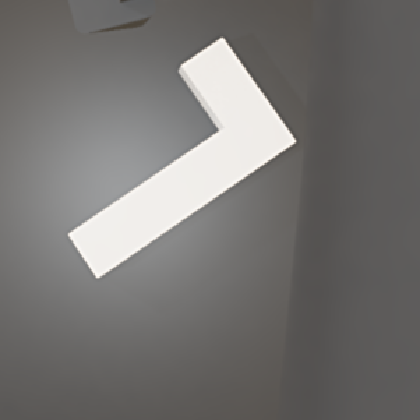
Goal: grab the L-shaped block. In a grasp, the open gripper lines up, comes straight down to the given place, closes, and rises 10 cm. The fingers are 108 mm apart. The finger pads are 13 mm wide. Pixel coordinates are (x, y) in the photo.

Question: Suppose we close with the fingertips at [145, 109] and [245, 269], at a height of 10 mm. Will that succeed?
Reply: Yes.
